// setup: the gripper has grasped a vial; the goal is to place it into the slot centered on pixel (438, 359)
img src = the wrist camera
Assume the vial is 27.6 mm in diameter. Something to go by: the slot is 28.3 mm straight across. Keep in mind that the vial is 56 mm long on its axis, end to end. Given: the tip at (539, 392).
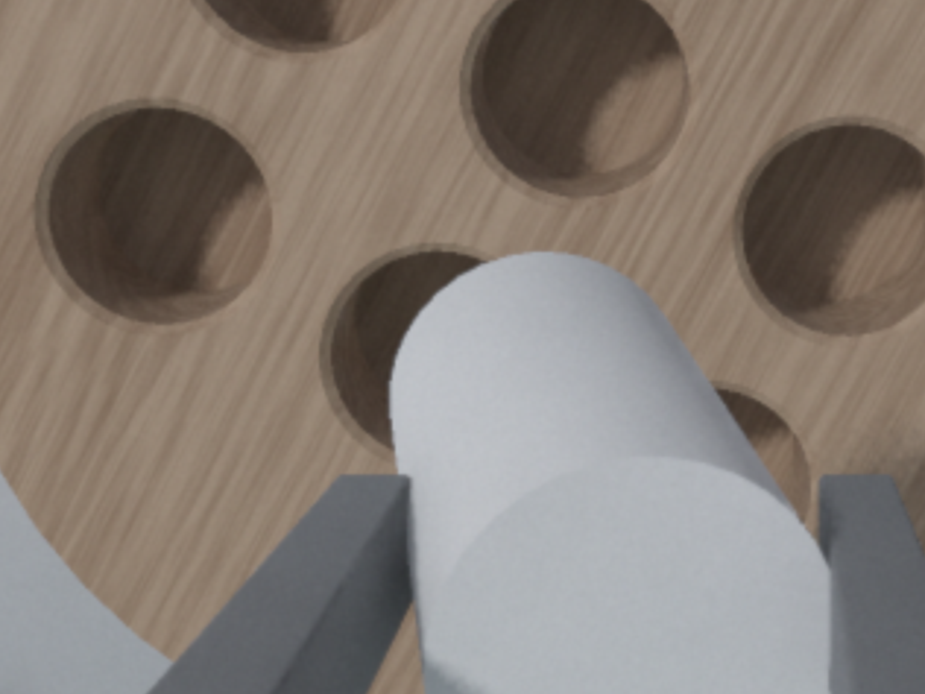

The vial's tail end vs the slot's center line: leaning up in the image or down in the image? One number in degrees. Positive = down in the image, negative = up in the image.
4

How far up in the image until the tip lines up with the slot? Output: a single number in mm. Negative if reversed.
-12.4
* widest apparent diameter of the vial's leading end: 266 px
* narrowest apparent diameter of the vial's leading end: 248 px
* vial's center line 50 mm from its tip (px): (622, 616)
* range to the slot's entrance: 24.7 cm
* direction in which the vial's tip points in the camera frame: [-0.22, -0.23, 0.95]
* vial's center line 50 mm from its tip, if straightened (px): (511, 572)
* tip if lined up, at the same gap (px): (373, 523)
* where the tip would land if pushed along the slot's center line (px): (558, 263)
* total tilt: 9°
